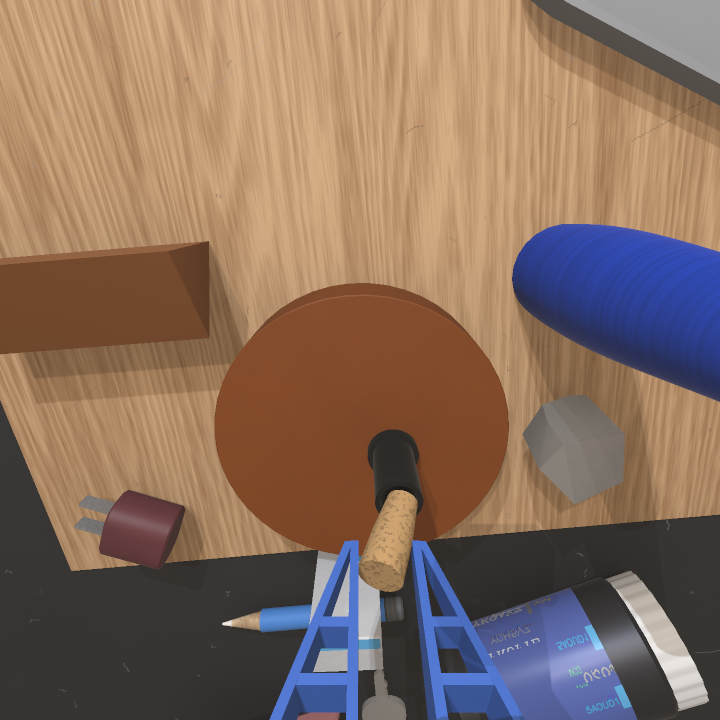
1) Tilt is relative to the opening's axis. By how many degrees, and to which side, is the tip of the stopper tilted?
19° to the right
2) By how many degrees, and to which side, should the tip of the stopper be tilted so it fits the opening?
19° to the left
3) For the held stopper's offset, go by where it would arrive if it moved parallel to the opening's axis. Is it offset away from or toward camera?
Toward
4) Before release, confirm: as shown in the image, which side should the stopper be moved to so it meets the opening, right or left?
Left
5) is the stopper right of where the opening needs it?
yes
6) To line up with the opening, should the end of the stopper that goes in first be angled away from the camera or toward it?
away
